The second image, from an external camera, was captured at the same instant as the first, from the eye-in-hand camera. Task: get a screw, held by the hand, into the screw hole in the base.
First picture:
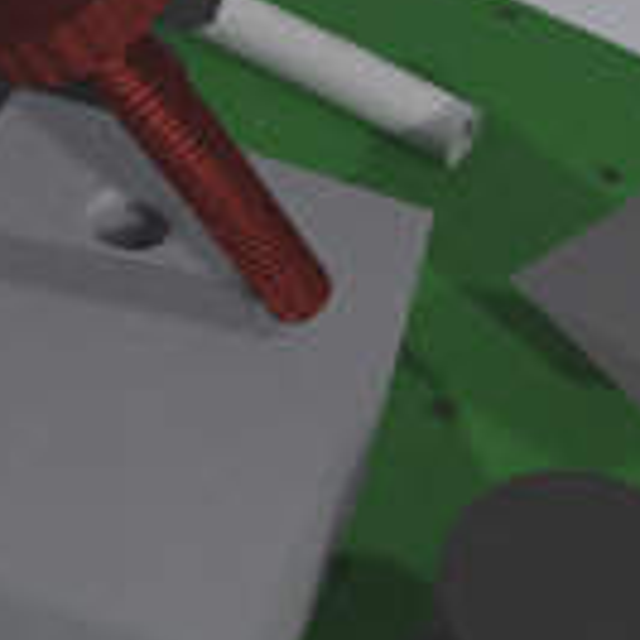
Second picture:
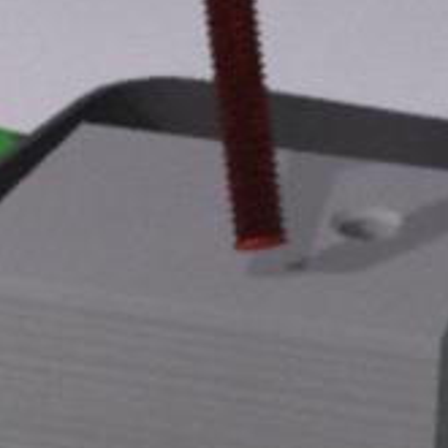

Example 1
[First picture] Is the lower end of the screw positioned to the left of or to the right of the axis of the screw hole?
Right

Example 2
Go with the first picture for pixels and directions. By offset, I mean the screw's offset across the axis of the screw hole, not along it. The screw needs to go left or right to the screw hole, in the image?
Left

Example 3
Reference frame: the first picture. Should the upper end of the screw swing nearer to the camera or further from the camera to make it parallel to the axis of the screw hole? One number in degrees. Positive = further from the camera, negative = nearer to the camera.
11

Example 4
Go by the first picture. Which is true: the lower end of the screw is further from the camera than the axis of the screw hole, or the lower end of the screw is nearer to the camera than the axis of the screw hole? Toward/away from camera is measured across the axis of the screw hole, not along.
Nearer

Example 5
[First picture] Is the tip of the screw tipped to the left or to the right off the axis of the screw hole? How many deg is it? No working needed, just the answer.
31° right
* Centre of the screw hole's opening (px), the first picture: [131, 217]
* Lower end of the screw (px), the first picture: [300, 296]
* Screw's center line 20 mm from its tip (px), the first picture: [219, 186]
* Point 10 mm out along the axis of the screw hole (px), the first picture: [135, 153]
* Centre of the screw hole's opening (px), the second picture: [368, 223]
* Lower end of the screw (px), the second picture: [261, 246]
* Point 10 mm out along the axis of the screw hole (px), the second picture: [371, 161]
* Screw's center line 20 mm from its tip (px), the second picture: [243, 105]
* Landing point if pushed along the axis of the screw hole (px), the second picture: [260, 281]
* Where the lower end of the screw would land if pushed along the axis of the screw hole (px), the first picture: [294, 329]

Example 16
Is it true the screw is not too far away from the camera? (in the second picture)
Yes

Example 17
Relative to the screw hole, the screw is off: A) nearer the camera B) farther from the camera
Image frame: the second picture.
A

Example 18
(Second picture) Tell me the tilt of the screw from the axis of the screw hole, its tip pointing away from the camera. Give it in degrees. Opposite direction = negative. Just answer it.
-31

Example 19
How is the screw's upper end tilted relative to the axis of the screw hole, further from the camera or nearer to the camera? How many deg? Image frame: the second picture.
31° further
